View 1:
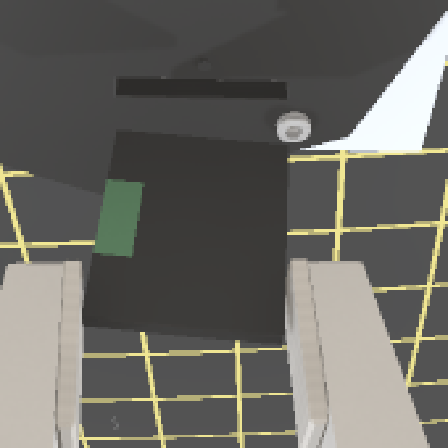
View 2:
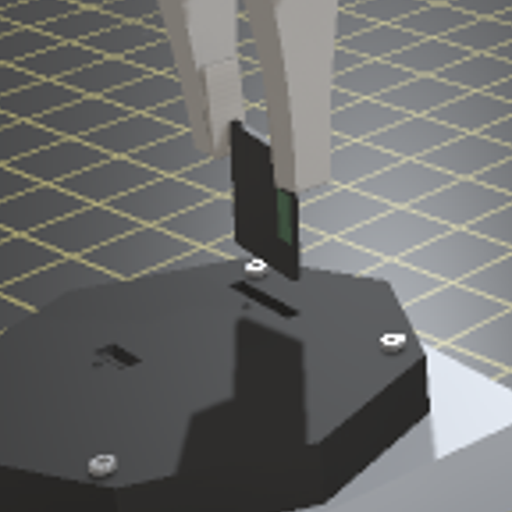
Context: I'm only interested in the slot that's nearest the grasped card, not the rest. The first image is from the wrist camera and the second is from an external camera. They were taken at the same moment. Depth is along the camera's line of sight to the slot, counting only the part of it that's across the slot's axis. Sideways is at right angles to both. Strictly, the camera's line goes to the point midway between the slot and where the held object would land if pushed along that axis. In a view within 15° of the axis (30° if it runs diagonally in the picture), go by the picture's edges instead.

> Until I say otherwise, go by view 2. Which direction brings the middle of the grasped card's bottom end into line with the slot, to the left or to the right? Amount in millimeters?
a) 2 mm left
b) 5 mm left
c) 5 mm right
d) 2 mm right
a
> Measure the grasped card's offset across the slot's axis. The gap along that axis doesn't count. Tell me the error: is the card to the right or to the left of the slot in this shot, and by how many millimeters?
To the right, 2 millimeters
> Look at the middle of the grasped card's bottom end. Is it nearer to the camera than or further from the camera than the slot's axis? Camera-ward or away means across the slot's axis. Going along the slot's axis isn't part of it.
Further
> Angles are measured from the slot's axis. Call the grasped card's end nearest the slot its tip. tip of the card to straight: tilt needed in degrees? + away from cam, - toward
-5°
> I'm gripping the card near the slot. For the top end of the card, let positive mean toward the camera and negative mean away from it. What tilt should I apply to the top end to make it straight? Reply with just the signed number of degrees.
-5
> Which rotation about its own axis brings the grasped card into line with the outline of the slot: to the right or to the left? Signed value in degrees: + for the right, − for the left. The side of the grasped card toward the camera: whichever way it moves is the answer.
0
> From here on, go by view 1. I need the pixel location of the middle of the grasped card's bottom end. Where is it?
(202, 141)
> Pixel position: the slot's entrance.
(202, 88)
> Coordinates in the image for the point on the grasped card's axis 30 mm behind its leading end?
(183, 318)
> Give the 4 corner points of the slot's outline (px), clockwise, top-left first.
(115, 78), (290, 82), (287, 99), (116, 95)
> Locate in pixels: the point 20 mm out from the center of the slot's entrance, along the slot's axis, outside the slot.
(205, 191)
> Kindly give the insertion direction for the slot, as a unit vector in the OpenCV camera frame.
[0.03, -0.68, 0.73]
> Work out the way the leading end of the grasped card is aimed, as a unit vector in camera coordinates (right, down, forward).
[0.12, -0.68, 0.73]
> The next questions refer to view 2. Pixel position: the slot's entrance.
(264, 299)
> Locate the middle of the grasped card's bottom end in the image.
(267, 261)
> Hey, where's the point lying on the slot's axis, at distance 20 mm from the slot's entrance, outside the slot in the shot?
(256, 220)
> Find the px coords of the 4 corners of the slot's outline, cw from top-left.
(228, 285), (241, 280), (300, 313), (288, 318)
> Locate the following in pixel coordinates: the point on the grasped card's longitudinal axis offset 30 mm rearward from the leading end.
(262, 145)
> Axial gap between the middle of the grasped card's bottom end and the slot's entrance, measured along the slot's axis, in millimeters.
9 mm
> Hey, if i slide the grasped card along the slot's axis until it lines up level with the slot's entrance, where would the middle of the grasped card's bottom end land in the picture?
(271, 296)
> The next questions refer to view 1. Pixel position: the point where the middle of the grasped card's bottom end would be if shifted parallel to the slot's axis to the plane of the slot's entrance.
(201, 97)
